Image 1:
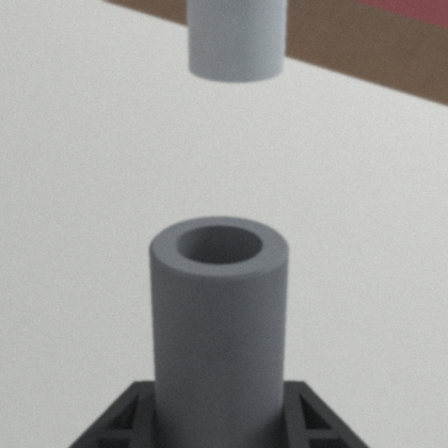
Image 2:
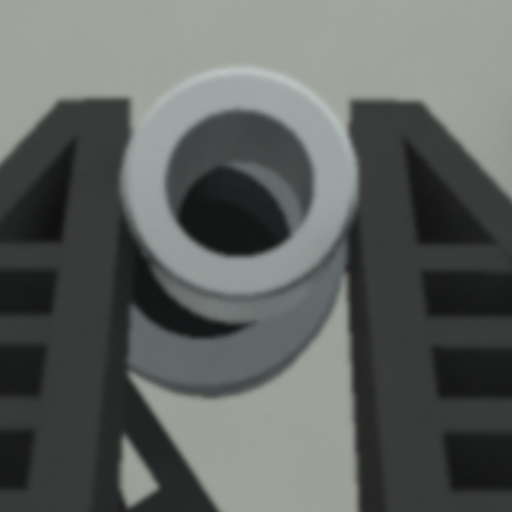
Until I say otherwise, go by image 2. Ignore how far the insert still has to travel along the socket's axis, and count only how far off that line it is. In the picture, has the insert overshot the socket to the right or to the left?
It has overshot to the right.
